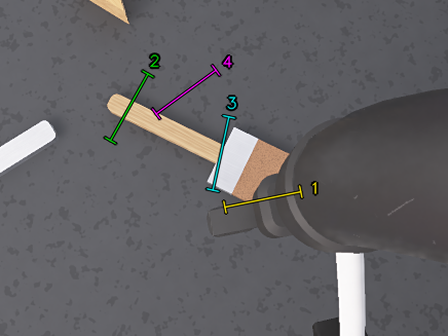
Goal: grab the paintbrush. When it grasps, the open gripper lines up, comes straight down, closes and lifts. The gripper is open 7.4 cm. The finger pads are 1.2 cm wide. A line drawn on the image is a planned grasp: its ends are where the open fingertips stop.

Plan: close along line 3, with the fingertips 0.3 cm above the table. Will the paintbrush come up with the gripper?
Yes
